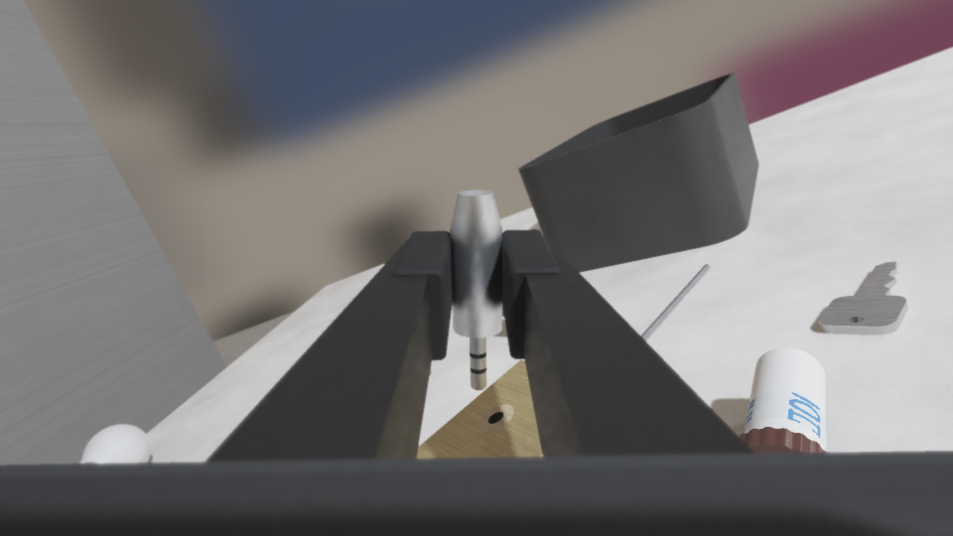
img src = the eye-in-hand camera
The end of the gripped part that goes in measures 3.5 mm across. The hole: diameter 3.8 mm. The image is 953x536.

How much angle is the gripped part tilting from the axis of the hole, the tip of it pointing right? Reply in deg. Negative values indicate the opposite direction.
-25

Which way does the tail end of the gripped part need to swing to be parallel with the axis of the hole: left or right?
left

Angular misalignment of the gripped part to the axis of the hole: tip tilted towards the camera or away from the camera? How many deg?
away, 7 degrees

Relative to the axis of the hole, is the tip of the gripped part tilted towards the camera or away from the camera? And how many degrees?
away, 7 degrees

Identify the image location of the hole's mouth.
(495, 417)

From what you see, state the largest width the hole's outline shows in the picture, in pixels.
17 px

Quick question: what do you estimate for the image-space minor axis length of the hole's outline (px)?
9 px

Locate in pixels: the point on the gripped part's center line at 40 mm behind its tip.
(475, 202)

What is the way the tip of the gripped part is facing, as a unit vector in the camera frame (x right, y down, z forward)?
[0.01, 0.95, 0.30]

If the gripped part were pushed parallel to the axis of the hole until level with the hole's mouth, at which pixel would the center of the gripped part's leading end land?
(495, 418)
